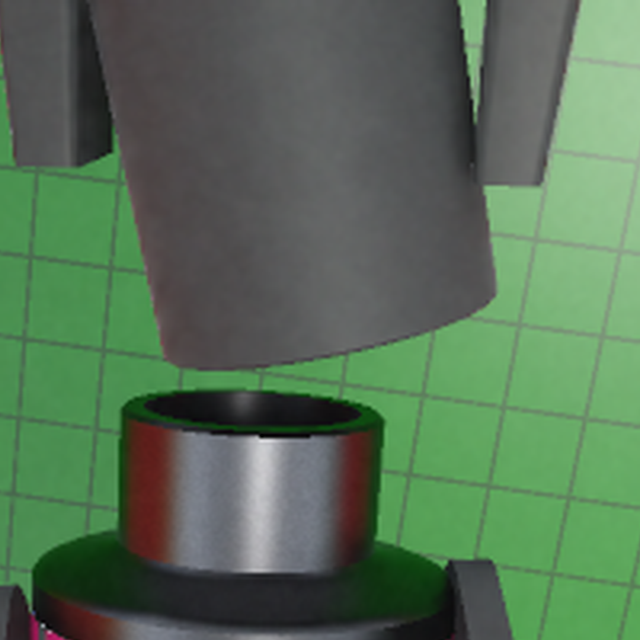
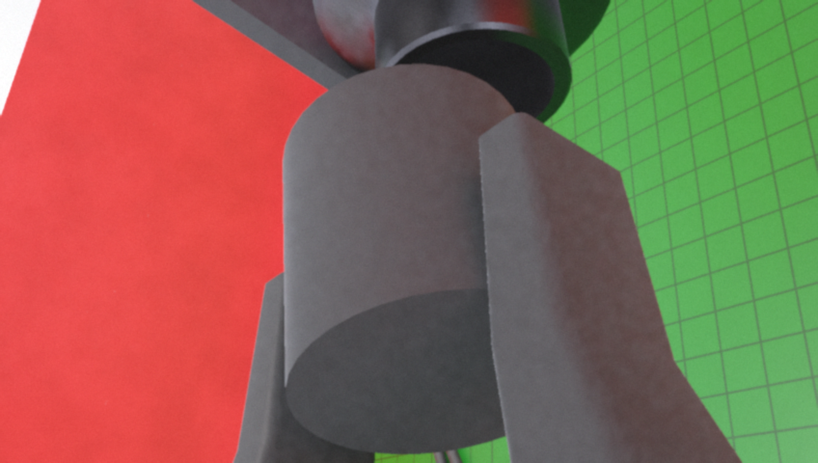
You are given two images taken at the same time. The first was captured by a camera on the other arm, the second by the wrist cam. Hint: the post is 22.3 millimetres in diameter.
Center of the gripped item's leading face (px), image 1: (329, 324)
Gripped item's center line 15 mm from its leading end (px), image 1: (294, 126)
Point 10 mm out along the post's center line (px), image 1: (258, 285)
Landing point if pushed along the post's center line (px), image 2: (401, 106)
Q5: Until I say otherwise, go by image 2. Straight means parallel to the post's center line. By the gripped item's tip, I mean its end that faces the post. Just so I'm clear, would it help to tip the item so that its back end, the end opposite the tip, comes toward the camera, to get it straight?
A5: No
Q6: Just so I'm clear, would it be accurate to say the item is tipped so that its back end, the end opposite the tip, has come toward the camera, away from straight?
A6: Yes
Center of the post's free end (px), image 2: (474, 95)
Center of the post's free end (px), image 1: (252, 408)
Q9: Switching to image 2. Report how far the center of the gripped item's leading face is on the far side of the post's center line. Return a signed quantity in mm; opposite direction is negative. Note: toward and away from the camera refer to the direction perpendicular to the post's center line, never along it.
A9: +0.9
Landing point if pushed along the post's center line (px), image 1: (322, 424)
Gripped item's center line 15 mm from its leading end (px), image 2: (422, 267)
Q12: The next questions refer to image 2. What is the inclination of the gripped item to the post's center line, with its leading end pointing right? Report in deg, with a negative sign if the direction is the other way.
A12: -5
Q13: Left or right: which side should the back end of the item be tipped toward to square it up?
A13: Left
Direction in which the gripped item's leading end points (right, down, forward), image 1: [0.20, 0.90, 0.40]
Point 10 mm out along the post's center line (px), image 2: (482, 169)
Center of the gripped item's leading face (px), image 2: (405, 163)
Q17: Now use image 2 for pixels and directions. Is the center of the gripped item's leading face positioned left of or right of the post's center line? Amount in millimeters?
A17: 8.4 mm left
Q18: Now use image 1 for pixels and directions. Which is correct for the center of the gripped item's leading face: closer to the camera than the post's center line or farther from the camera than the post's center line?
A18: Closer
